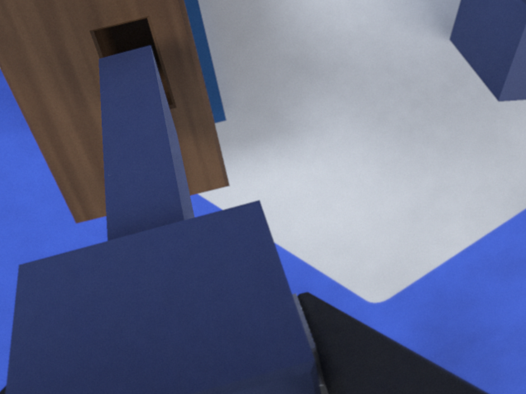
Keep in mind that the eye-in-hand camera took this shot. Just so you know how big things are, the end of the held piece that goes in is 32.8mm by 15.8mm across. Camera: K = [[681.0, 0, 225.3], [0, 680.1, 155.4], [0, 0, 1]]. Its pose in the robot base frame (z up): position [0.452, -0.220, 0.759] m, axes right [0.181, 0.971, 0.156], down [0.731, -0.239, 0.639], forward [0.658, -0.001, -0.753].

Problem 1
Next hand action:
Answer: Tilt the held piece's back end 5 deg away from the camera, pivoting on its tip. Shift the held piece 2.1 mm towards the camera. Then slide it straight in.
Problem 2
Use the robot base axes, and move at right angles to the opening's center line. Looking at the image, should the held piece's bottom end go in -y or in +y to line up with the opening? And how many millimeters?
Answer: -y, 0.1 mm
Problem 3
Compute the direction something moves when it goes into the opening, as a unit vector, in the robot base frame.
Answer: [0.00, 0.00, -1.00]
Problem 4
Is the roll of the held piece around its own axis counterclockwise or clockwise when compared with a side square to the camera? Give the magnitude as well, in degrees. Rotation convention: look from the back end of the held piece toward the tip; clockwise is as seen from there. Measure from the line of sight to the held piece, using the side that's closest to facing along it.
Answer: counterclockwise, 9 deg
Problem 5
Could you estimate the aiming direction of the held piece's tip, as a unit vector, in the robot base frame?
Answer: [0.08, -0.03, -1.00]
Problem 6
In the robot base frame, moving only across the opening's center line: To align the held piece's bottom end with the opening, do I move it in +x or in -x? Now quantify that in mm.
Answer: -x, 2.2 mm
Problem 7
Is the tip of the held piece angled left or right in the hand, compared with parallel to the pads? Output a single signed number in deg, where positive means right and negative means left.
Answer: -2
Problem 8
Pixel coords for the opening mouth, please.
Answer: (135, 71)
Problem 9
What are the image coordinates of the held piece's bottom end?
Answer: (139, 96)
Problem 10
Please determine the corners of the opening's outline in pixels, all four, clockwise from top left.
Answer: (93, 32), (147, 19), (173, 106), (124, 117)
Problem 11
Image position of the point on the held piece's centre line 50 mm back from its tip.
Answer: (153, 195)
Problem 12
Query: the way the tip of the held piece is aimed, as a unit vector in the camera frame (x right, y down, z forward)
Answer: [-0.17, -0.57, 0.81]
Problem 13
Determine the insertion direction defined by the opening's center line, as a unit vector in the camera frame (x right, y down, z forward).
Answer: [-0.16, -0.64, 0.75]
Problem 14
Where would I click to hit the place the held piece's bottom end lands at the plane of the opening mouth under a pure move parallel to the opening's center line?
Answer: (137, 76)
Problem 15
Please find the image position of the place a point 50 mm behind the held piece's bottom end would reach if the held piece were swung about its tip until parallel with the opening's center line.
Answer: (151, 208)
